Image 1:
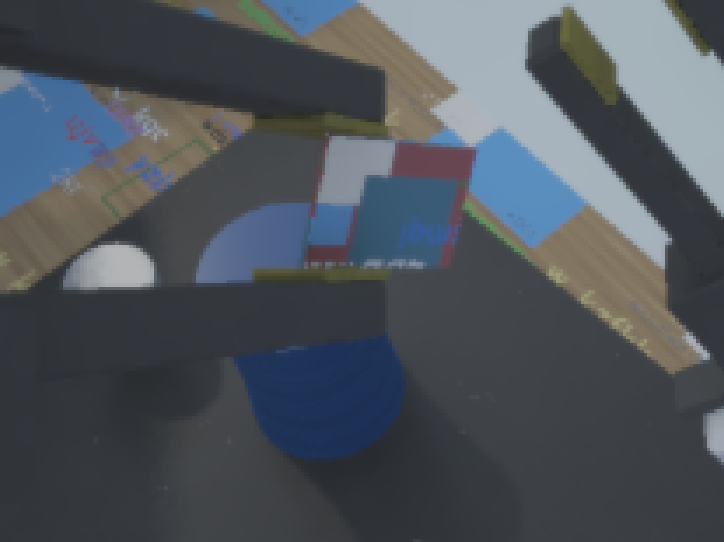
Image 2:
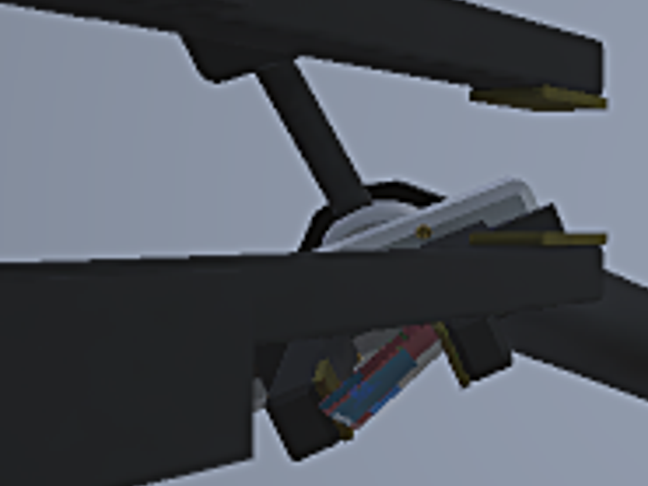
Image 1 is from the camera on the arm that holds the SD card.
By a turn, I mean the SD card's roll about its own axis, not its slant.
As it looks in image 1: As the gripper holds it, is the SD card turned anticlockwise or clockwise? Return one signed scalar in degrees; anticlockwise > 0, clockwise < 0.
-20.6
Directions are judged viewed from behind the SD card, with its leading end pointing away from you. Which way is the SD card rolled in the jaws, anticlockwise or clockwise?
Clockwise
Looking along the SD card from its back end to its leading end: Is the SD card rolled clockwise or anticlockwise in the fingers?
Clockwise
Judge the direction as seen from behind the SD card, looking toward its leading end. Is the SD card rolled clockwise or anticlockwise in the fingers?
Clockwise
